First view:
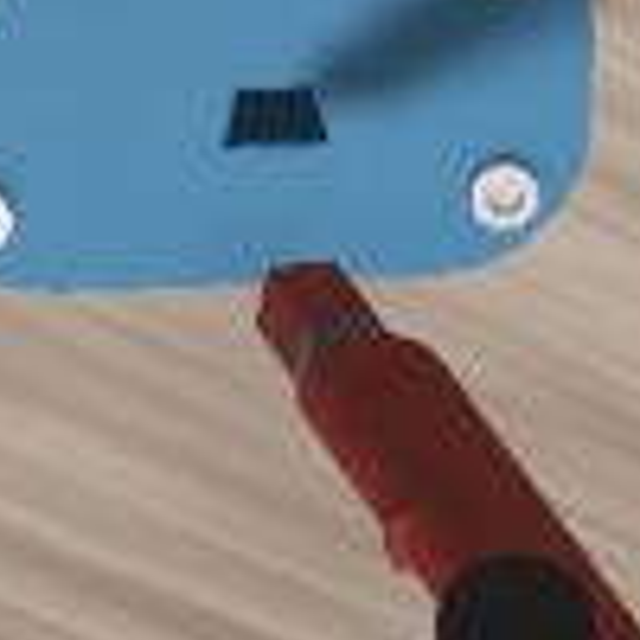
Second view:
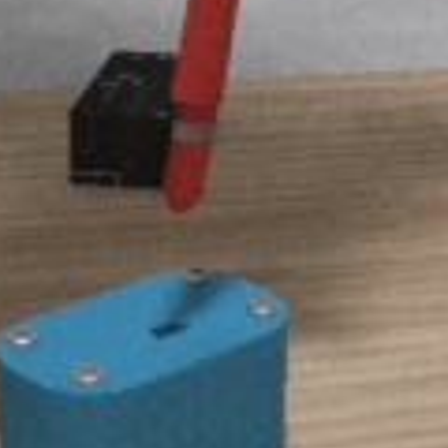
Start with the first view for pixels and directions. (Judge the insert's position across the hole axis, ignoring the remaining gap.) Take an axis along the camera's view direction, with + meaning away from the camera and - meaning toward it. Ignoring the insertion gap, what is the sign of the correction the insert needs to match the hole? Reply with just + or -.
-

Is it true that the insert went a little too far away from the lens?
Yes

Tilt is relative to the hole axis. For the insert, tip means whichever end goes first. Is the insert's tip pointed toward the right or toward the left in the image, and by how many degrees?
Toward the left, 13.0°

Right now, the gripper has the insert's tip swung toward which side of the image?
Left

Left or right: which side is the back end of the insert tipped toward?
Right
